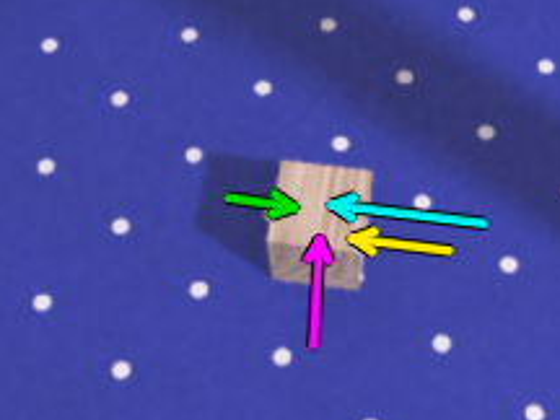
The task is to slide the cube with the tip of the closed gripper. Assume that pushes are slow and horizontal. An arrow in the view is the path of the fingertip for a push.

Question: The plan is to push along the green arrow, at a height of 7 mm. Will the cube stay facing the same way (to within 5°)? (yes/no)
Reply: no
